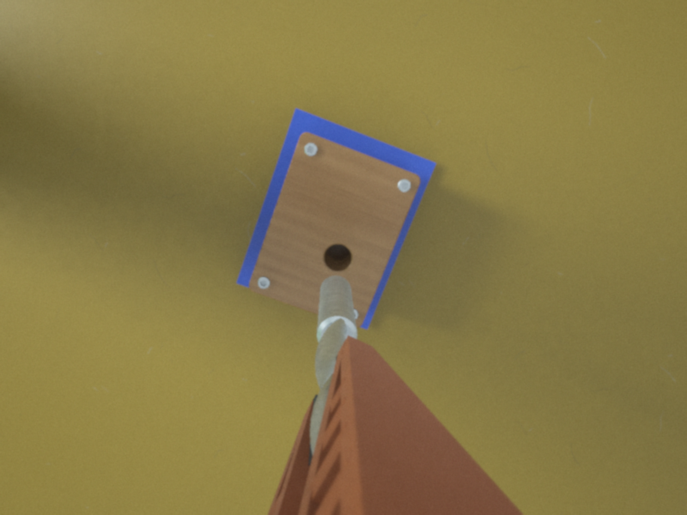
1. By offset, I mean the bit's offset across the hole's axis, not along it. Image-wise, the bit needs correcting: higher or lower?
Higher
